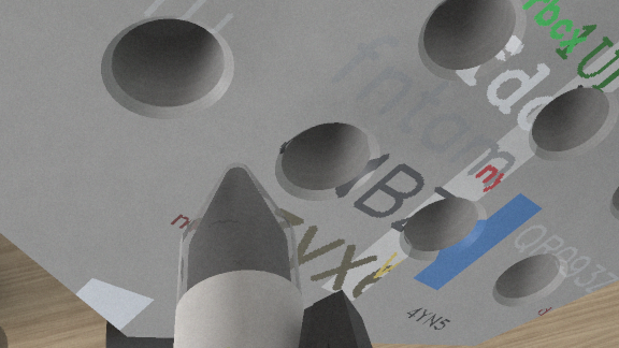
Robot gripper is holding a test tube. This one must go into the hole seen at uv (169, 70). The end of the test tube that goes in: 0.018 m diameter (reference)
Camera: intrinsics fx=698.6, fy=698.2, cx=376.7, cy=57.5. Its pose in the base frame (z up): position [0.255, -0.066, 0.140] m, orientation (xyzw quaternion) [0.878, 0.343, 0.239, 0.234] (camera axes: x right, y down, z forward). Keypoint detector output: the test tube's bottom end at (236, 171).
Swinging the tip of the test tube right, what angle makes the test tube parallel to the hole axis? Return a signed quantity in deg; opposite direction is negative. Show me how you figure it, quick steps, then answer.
Tip at (236, 171)
30 mm back along its center line: (240, 319)
If it were straight, that would be at (257, 317)
The difference has a component of 17.4 px left
At about 7.15 px/mm, that's 17.4 / 7.15 = 2.4 mm
Its tail end leans asin(2.4 / 30) = 5° that way, so its tip points right
=> -5

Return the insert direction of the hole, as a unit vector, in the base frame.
[0.00, 0.00, -1.00]

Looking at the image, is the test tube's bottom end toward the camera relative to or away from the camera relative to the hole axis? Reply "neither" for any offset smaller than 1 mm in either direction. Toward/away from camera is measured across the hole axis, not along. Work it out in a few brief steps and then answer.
Tip at (236, 171), hole at (169, 70)
Gap along the axis ≈ 13.4 mm
Pushed straight in, it lands at (229, 123)
Its miss has a component of 59.2 px away from the camera
Scale that way ≈ 4.24 px/mm
Offset = 59.2 / 4.24 = 14.0 mm
=> away

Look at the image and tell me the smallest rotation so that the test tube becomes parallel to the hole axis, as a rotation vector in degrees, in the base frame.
[-3, 4, 0]

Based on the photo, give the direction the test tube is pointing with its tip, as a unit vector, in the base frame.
[0.06, 0.05, -1.00]

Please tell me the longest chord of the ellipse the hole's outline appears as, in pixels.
114

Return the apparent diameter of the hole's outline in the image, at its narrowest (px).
88

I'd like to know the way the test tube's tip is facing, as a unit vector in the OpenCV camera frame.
[-0.18, -0.58, 0.80]

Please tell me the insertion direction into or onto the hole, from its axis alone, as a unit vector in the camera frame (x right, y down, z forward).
[-0.26, -0.58, 0.78]
